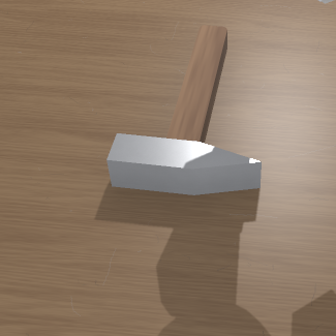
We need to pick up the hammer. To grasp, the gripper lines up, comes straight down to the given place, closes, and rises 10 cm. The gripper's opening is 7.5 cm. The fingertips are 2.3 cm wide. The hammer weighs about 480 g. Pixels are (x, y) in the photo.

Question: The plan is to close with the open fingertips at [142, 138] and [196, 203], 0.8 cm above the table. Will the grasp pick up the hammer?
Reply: Yes
